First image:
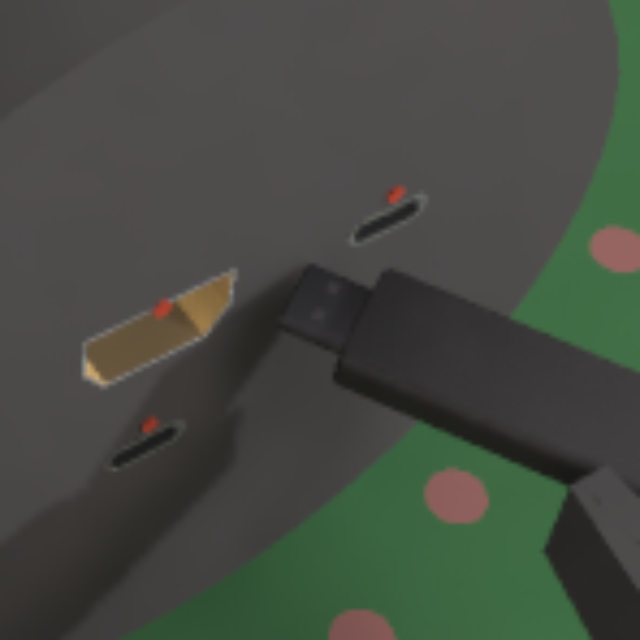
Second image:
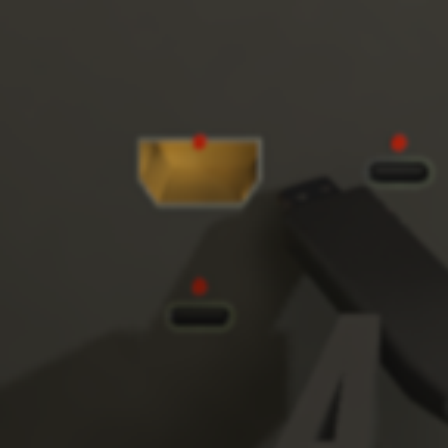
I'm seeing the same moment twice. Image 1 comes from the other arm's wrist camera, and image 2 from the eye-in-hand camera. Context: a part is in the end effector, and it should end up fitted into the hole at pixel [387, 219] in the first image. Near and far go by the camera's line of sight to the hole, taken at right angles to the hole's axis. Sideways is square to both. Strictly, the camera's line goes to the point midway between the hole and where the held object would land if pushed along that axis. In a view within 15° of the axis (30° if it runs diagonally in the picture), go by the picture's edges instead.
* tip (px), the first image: (293,295)
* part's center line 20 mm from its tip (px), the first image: (482,376)
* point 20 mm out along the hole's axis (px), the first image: (513,359)
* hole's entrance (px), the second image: (398,172)
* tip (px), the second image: (303,190)
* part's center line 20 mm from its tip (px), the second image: (371,265)
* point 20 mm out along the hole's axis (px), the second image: (393,255)
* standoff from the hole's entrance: 2.2 mm
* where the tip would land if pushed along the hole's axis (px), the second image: (305,181)
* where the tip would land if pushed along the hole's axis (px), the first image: (280,280)
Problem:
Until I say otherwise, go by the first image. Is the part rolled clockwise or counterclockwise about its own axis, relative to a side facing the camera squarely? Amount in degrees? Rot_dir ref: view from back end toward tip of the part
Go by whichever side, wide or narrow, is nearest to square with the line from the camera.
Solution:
34.8° clockwise
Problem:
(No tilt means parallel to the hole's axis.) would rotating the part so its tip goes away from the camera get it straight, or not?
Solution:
yes
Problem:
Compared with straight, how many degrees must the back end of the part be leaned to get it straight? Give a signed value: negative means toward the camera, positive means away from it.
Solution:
-17.7°
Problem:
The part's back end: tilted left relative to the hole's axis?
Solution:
no
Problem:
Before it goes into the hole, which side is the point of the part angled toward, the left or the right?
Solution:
It's angled toward the left.
